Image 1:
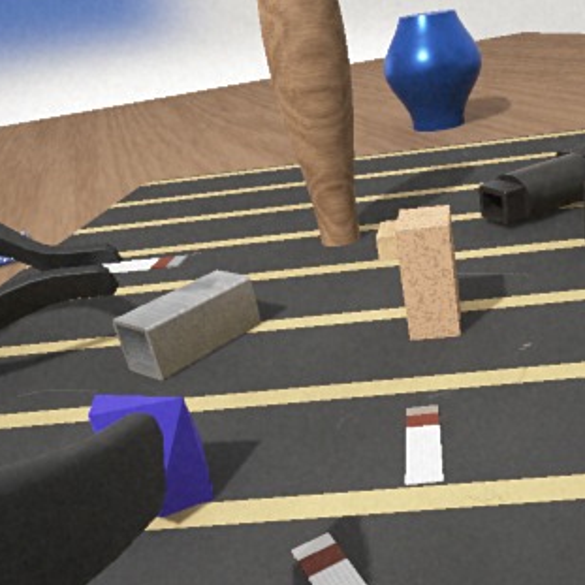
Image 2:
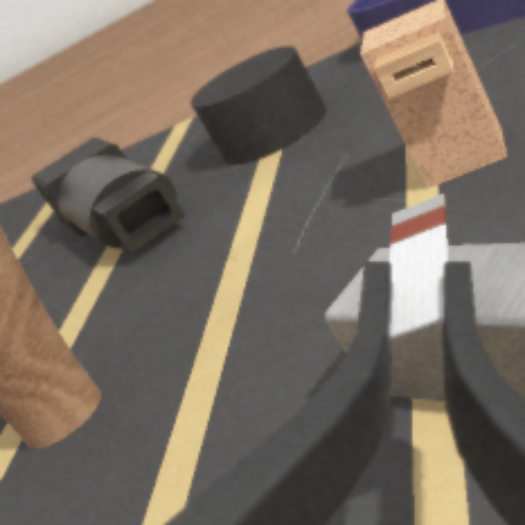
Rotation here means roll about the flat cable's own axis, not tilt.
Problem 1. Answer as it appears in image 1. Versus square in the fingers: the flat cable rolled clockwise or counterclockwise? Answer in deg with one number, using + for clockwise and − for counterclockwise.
24.1
